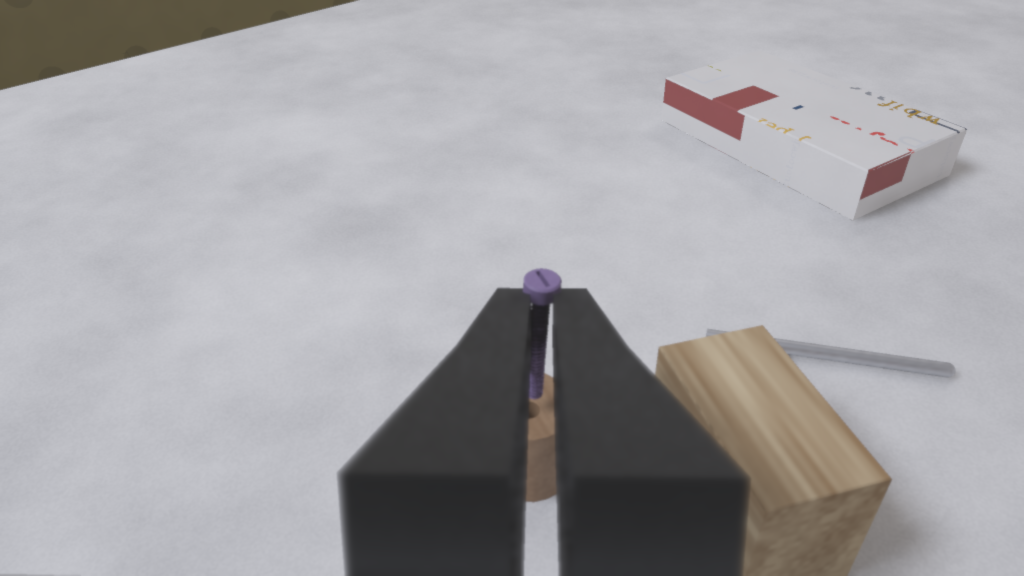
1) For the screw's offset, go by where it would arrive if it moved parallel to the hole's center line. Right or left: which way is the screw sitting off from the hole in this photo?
right
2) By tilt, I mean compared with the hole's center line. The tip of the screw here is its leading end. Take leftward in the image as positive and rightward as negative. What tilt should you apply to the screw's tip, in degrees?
-3°
